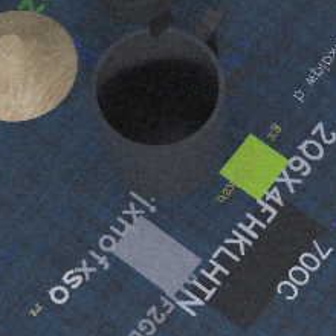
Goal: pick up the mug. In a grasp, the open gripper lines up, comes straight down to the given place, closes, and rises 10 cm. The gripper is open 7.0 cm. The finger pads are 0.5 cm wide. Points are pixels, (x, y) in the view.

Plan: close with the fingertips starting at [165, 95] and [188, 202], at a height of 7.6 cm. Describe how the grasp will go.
It's held firmly, and lifts cleanly.
